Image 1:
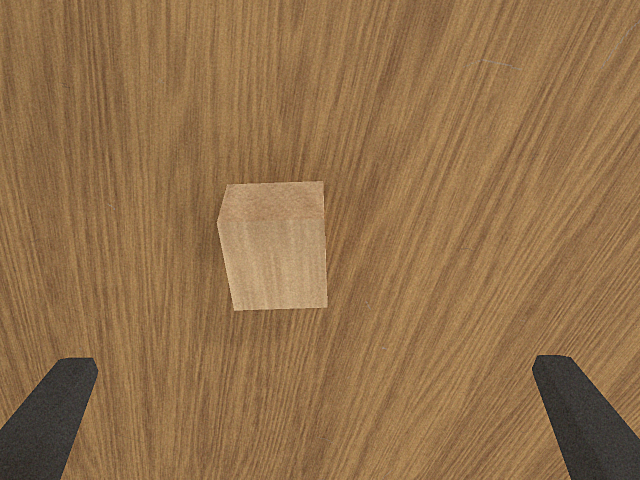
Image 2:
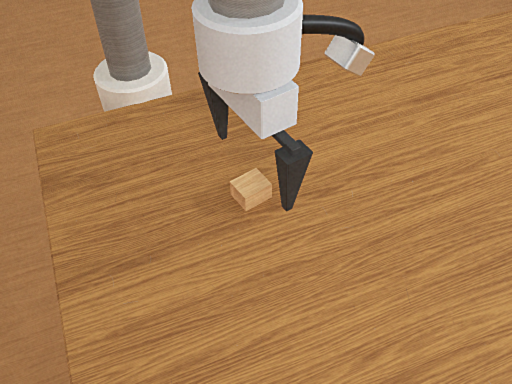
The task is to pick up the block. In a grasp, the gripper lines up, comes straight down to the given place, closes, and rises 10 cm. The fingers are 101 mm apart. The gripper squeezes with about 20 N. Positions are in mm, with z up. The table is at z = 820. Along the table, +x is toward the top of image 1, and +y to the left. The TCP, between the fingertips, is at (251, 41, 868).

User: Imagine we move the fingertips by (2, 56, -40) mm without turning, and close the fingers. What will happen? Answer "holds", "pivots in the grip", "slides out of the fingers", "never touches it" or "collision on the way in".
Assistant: collision on the way in

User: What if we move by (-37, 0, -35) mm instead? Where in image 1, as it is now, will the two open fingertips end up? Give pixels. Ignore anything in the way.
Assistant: (164, 350) and (467, 349)

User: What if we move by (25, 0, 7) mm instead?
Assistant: (46, 308) and (582, 306)

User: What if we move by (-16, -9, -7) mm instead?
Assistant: (158, 382) and (545, 380)

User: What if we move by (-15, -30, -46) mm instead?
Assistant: (251, 279) and (563, 278)

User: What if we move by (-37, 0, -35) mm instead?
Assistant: (164, 351) and (467, 350)
